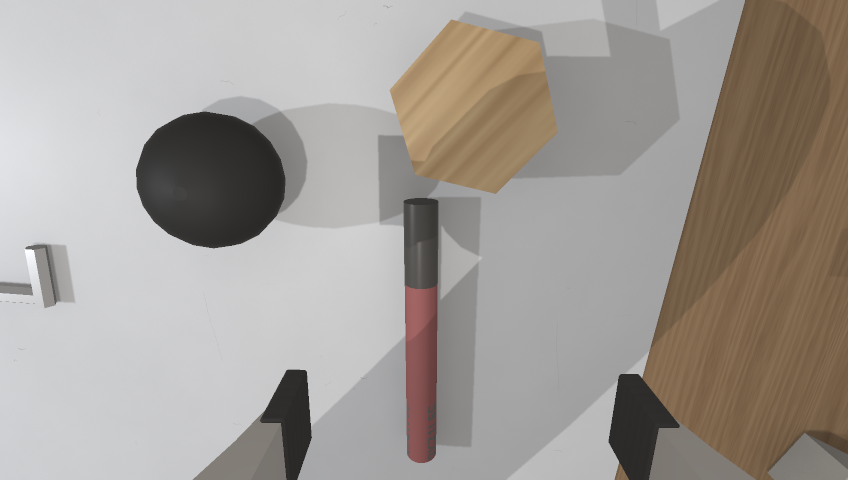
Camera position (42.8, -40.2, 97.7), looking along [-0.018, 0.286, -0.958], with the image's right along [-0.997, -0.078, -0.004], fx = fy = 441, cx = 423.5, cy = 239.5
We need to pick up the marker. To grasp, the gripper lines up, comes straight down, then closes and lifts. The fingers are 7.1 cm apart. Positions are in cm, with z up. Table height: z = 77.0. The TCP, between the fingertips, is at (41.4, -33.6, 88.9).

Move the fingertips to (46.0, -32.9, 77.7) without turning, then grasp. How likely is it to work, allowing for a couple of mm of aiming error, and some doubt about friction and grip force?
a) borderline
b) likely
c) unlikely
c

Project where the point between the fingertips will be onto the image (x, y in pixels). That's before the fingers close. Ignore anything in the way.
(347, 261)

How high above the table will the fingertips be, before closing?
0.7 cm
